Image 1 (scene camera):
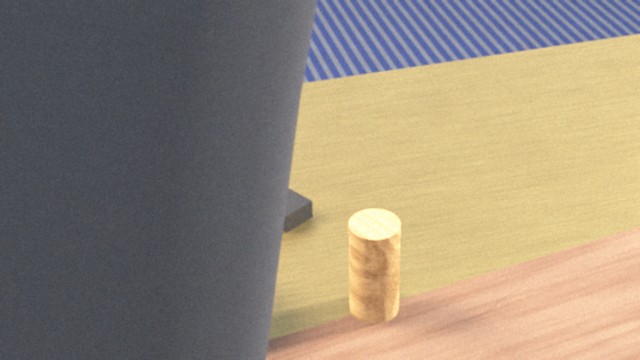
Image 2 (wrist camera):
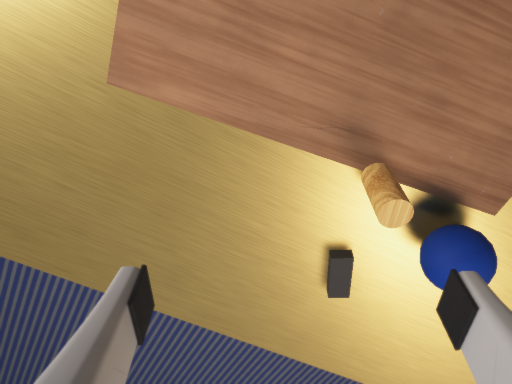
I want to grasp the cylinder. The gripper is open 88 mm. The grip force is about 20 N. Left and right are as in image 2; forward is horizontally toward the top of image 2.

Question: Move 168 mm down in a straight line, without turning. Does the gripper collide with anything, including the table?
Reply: No.
